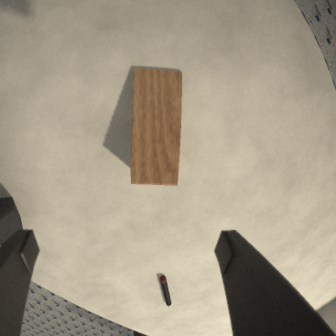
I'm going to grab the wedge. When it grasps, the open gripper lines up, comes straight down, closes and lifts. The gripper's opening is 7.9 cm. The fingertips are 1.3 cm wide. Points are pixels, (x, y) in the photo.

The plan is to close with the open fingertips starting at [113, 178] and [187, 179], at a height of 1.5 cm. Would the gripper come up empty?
No.
